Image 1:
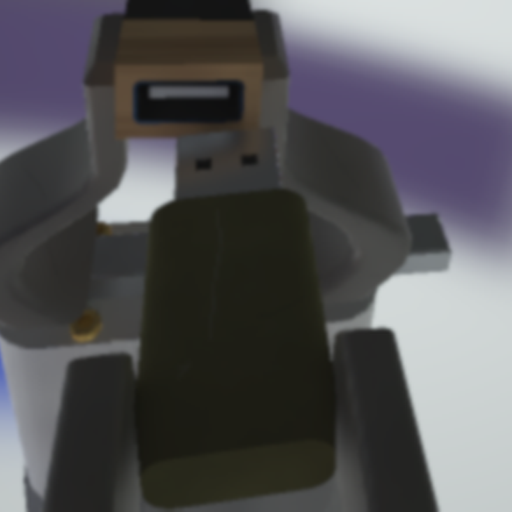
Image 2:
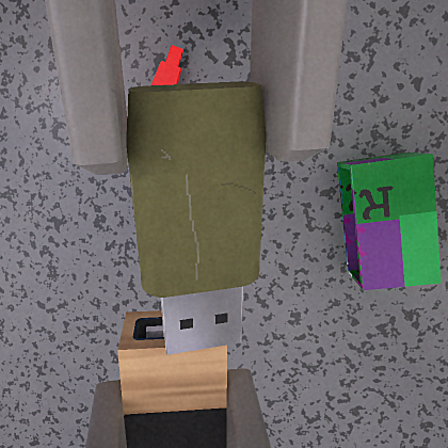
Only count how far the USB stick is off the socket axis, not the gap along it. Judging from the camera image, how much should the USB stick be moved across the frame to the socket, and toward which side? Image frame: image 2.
4.8 mm toward the left
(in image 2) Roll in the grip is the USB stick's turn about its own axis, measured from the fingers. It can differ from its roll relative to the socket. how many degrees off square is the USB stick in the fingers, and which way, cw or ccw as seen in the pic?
2.3° ccw
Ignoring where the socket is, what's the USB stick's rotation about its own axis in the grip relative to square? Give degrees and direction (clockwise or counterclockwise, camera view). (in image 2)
2.3° counterclockwise
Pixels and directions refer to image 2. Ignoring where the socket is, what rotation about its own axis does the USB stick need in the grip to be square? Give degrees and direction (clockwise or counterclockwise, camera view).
2.3° clockwise
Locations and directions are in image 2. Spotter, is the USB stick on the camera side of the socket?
Yes
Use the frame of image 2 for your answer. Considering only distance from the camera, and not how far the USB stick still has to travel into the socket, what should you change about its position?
Move it farther from the camera
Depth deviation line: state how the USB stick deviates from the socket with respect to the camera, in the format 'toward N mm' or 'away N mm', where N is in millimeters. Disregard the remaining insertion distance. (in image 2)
toward 5.2 mm
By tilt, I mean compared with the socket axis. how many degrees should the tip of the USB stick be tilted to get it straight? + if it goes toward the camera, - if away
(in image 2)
+7.3°
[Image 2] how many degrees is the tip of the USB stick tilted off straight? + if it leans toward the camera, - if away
-7.3°
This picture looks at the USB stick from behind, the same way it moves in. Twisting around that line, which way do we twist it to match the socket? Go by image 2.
Clockwise.
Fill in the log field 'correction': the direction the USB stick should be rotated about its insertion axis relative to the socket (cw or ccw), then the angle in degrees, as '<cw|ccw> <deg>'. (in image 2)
cw 6.6
